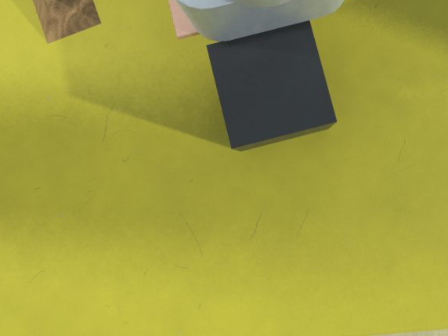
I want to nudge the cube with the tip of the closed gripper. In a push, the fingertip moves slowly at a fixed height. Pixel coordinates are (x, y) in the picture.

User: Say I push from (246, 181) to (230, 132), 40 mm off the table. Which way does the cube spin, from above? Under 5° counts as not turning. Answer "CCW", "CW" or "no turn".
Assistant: CW
